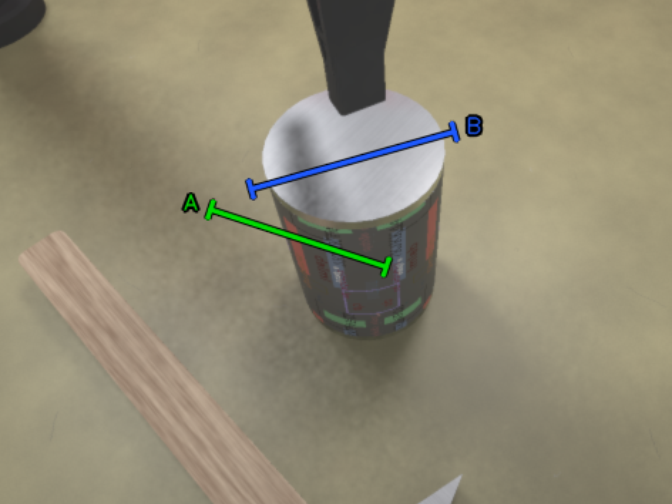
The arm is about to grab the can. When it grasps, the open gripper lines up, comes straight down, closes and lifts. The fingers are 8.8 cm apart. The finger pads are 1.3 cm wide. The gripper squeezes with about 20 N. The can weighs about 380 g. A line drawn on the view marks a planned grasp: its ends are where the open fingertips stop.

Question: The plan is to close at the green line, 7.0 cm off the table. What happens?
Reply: A finger hits the can on the way in.
